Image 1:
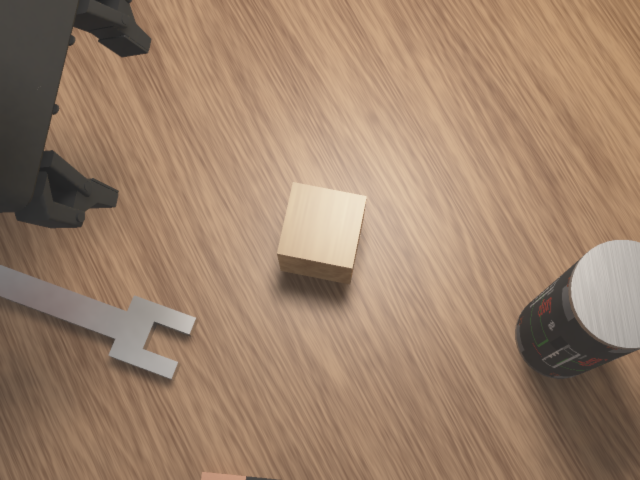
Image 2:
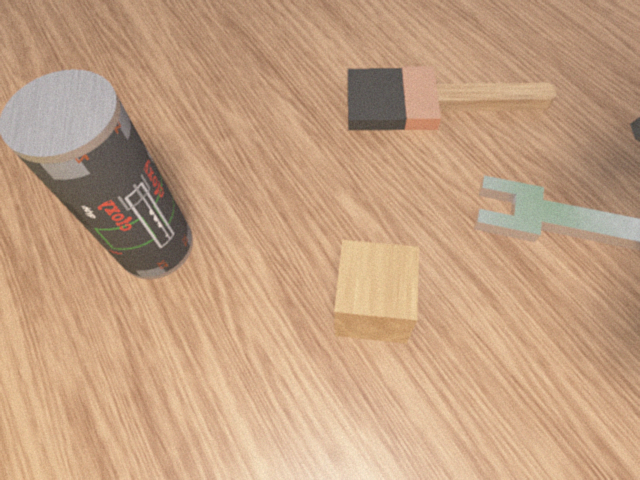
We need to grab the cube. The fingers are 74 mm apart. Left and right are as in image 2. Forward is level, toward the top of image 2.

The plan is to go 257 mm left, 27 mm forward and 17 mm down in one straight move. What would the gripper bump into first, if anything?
The can
